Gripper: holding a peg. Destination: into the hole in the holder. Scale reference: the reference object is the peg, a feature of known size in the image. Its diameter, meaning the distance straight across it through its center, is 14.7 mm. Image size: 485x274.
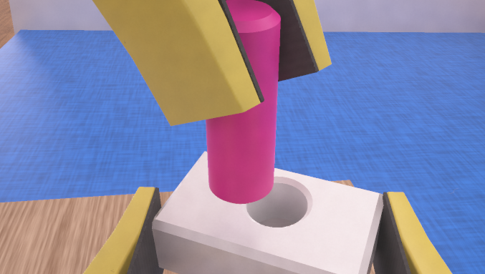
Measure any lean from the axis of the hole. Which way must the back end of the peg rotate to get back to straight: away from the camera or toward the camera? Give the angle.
Toward the camera, 2°
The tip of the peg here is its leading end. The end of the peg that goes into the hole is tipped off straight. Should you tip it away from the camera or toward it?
away
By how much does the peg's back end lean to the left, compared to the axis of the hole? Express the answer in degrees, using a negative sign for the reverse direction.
-2
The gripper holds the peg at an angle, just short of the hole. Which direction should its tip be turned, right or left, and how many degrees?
Right, 2 degrees
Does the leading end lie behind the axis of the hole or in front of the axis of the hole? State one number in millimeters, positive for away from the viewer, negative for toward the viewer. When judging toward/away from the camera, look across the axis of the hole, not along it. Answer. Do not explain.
-4.8
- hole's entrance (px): (276, 200)
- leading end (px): (241, 186)
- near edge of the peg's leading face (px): (240, 204)
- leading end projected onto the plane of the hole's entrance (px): (243, 216)
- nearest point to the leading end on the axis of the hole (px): (276, 171)
